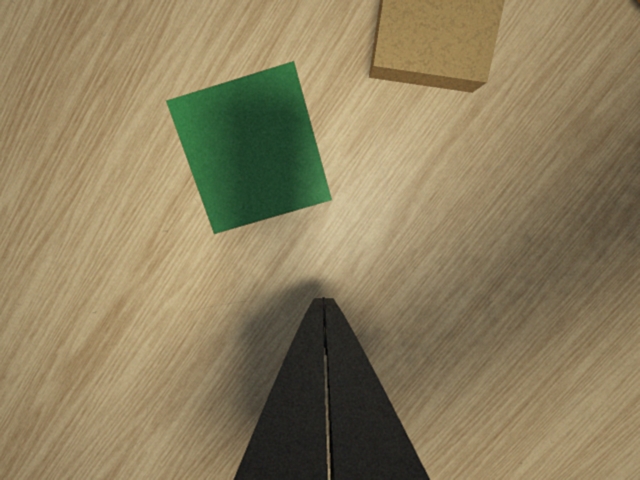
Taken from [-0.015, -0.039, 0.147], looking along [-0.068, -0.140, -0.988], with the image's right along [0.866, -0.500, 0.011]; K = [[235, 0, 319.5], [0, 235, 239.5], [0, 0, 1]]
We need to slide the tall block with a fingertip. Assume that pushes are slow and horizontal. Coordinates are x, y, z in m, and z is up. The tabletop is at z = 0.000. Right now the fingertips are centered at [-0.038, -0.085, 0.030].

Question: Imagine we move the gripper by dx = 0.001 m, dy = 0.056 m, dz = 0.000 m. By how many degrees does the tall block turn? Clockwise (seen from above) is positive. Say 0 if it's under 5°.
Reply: 18

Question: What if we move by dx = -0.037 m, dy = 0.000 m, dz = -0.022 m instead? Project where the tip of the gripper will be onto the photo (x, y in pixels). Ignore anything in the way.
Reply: [271, 316]
